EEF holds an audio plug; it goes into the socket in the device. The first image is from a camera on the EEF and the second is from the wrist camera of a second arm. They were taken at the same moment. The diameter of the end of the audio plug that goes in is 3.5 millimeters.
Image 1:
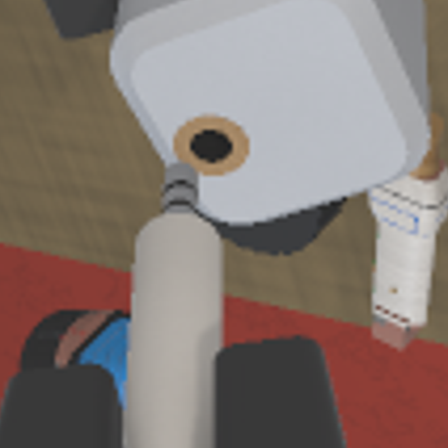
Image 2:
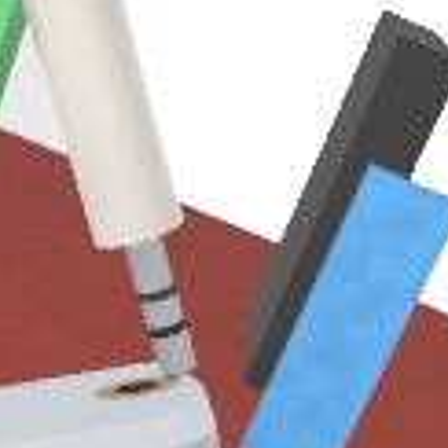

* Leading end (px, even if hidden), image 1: [181, 173]
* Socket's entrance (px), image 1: [211, 146]
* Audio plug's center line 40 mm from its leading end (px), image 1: [173, 420]
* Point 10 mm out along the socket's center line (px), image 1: [205, 210]
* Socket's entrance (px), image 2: [136, 387]
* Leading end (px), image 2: [180, 372]
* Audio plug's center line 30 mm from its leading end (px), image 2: [88, 53]
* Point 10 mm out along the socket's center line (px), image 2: [118, 282]
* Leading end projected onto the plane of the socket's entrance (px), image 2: [180, 375]
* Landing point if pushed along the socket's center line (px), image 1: [181, 171]
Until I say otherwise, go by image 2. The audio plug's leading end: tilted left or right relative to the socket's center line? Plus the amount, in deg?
Right, 7°
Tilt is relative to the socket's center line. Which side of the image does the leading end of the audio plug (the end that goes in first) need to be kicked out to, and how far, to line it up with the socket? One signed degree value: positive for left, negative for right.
7°
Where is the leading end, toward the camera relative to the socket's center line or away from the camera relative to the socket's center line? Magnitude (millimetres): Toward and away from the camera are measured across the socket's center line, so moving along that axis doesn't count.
Away, 2.0 mm
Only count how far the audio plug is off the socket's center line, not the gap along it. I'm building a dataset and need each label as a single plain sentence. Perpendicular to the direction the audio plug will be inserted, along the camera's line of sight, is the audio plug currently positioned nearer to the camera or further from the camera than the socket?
It is positioned further from the camera.
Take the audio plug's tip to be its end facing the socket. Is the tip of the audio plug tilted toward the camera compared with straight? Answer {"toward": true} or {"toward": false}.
{"toward": false}
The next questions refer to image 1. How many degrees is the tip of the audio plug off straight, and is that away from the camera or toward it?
9°, away from the camera
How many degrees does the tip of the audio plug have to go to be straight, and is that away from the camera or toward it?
9°, toward the camera
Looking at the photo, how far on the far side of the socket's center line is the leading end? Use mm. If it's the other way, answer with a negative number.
3.8
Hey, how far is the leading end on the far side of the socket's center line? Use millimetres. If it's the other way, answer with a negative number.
3.8
